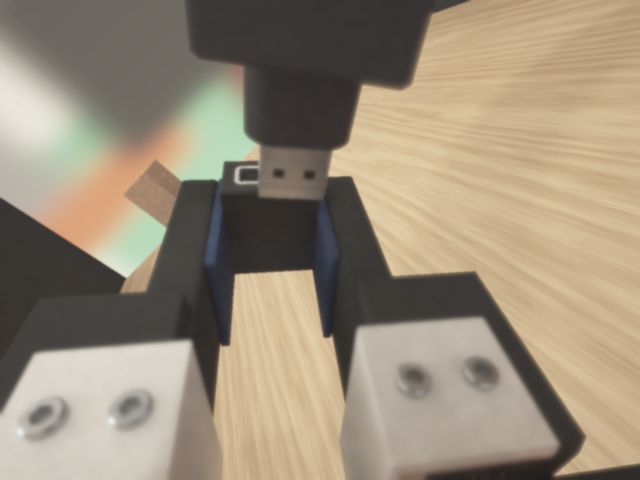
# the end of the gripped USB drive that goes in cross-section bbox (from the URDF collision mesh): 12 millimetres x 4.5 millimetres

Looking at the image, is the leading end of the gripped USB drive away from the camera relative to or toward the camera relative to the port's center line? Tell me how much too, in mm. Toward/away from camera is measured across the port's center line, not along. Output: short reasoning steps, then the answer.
Tip at (290, 191), port at (269, 174)
Gap along the axis ≈ 2.1 mm
Pushed straight in, it lands at (290, 200)
Its miss has a component of 26.0 px toward the camera
Scale that way ≈ 2.89 px/mm
Offset = 26.0 / 2.89 = 9.0 mm
Answer: toward, 9.0 mm
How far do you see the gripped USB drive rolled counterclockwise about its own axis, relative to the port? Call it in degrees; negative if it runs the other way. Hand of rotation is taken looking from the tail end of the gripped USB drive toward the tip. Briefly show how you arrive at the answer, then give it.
Across its tip, its midline runs from (257, 189) to (322, 192)
Matched to the port, that would run from (257, 190) to (322, 192)
So it's rolled about 1° clockwise
Answer: -1
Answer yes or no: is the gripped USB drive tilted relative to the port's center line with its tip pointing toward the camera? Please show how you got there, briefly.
If it were straight, the gripped USB drive would be seen about 55° from end-on
It's seen about 50° from end-on
Its tail end leans 55 - 50 = 5° toward the camera, so its tip points away from the camera
Answer: no
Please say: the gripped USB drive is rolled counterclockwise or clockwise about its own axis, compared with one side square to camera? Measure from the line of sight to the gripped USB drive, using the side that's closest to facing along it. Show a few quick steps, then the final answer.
Across its tip, its midline runs from (257, 189) to (322, 192)
Square to the camera, that would run from (258, 187) to (322, 195)
So it's rolled about 7° counterclockwise
Answer: counterclockwise
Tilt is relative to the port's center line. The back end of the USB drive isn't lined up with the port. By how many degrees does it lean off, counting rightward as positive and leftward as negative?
+5°
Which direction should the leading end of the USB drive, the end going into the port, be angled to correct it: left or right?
right
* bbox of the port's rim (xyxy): [238, 167, 300, 182]
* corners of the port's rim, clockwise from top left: (239, 168), (298, 167), (300, 180), (238, 182)
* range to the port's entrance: 7.8 cm
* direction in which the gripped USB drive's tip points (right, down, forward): [-0.15, 0.68, 0.72]
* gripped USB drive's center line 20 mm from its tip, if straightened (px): (290, 81)
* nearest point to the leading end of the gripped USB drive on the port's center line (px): (269, 165)
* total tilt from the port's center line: 7 degrees
